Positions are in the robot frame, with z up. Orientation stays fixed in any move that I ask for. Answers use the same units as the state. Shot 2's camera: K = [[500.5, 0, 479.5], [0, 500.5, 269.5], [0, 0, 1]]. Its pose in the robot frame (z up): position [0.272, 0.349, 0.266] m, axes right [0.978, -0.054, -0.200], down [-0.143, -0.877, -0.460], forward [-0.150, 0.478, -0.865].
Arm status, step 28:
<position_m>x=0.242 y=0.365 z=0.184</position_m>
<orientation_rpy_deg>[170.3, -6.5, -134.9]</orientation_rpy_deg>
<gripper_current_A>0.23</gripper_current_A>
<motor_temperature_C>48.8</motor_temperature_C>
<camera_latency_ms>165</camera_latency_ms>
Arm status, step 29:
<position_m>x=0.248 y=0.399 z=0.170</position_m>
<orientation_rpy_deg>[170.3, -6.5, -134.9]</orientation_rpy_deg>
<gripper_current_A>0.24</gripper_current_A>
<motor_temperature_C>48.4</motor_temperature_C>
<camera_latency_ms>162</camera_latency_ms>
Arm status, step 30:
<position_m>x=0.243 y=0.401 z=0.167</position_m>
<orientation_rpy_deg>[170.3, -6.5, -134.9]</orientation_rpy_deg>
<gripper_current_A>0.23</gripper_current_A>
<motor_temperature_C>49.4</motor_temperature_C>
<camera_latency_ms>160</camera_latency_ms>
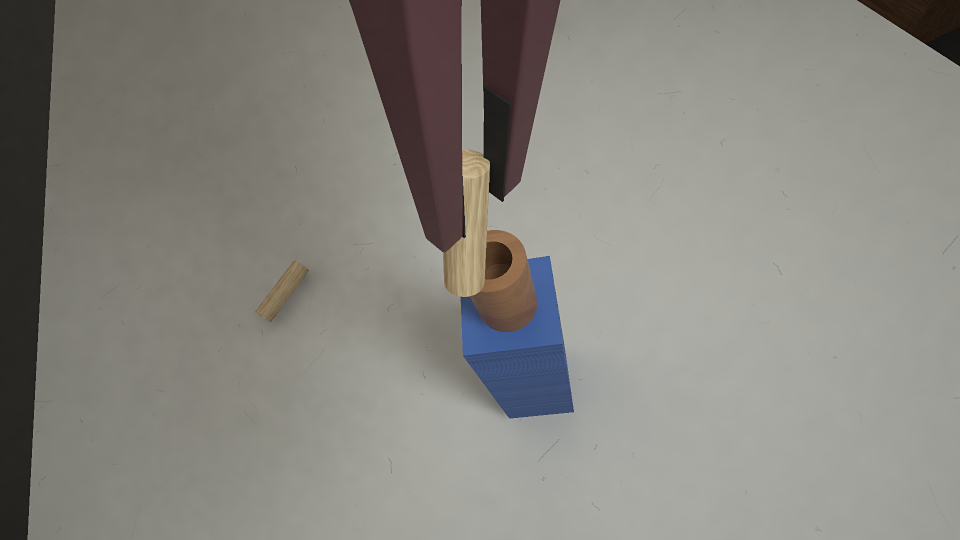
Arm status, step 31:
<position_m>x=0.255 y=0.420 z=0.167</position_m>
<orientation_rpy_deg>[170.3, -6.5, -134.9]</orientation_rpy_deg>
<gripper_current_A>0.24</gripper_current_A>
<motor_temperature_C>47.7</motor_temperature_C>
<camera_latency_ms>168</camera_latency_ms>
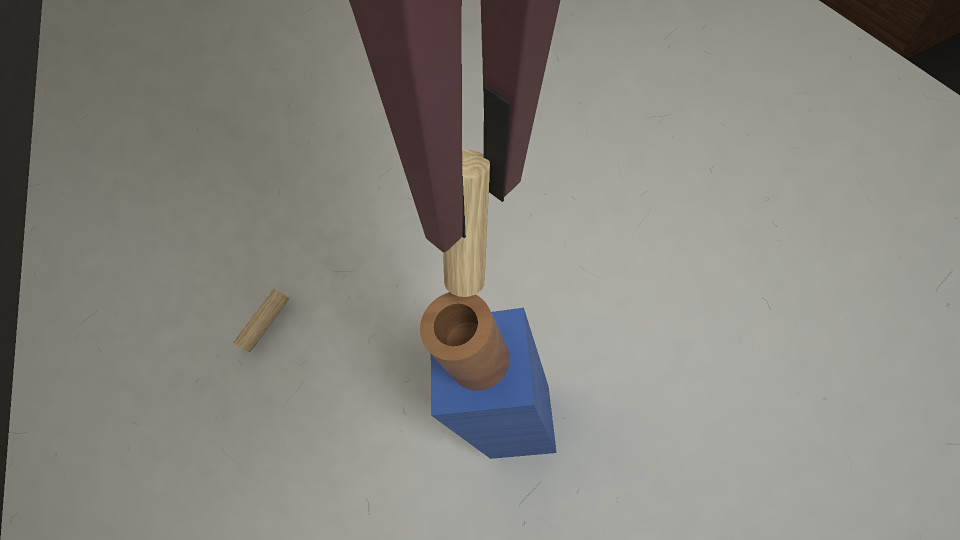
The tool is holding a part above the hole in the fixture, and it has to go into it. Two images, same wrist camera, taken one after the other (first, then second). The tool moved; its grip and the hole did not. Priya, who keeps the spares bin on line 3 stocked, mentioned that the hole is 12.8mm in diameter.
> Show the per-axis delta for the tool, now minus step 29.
x=0.007 y=0.021 z=-0.003
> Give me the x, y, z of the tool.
x=0.255 y=0.420 z=0.167
